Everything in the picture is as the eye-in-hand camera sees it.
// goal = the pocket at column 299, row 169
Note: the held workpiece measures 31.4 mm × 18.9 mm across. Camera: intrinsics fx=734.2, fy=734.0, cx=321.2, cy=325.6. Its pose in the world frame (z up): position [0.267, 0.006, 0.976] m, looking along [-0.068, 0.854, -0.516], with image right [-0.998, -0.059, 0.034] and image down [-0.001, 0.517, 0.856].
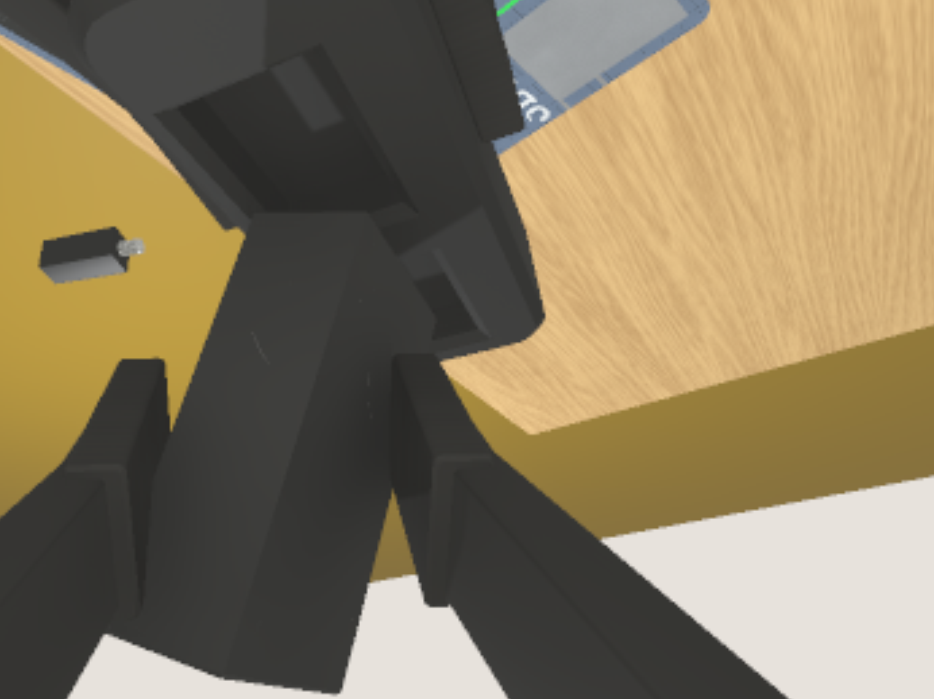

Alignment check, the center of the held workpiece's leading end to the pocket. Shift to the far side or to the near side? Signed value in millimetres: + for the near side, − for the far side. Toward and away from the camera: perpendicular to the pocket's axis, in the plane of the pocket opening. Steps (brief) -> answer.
Leading end at (352, 266), pocket at (299, 169)
Gap along the axis ≈ 4.8 mm
Pushed straight in, it lands at (350, 242)
Its miss has a component of 75.0 px to the far side
Scale that way ≈ 4.18 px/mm
Offset = 75.0 / 4.18 = 17.9 mm
Answer: 17.9

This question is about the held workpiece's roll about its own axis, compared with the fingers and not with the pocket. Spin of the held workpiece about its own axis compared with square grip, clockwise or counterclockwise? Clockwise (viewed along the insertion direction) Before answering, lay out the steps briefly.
Across its leading end, its midline runs from (304, 264) to (403, 268)
Square in the fingers, that would run from (298, 251) to (406, 282)
So it's rolled about 29° counterclockwise
Answer: Counterclockwise

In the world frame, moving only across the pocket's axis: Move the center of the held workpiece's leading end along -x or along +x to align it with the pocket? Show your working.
Move right ≈ -6.9 mm, along [-0.99, -0.10, -0.01]
Move to the far side ≈ -17.9 mm, along [-0.10, 0.99, -0.03]
x: -6.9 × -0.99 + -17.9 × -0.1 = 8.6 mm
Answer: +x

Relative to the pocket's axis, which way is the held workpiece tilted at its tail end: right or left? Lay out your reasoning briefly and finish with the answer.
Leading end at (352, 266)
50 mm back along its center line: (252, 586)
If it were straight, that would be at (377, 597)
The difference has a component of 126.4 px left
At about 7.7 px/mm, that's 126.4 / 7.7 = 16.4 mm
Its tail end leans asin(16.4 / 50) = 19° that way, so its leading end points right
Answer: Left

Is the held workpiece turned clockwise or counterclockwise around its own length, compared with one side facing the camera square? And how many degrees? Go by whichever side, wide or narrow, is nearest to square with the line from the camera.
32° counterclockwise

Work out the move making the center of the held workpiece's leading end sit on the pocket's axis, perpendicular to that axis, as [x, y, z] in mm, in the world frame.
[8.7, -17.1, 0.5]

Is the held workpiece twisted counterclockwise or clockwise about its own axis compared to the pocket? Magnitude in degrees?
0°

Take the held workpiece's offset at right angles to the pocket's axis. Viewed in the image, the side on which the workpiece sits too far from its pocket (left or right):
Right

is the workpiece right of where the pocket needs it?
yes

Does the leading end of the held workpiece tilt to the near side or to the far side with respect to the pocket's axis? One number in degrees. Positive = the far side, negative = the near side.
-7

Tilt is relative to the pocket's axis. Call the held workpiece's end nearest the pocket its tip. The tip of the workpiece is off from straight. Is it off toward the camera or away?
toward

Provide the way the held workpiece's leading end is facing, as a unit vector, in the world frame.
[-0.30, -0.17, -0.94]

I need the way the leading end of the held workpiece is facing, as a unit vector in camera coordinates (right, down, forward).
[0.28, -0.89, 0.36]

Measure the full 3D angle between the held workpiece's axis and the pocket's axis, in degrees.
20
